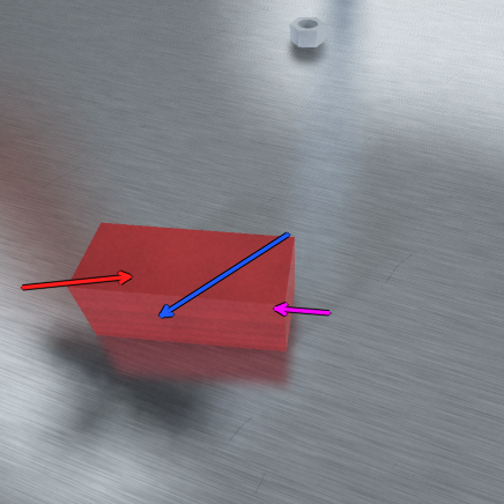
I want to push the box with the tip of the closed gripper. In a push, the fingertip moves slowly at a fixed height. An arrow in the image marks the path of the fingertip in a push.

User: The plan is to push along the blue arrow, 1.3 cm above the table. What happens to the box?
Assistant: It slides, and turns clockwise by about 20° (seen from above).
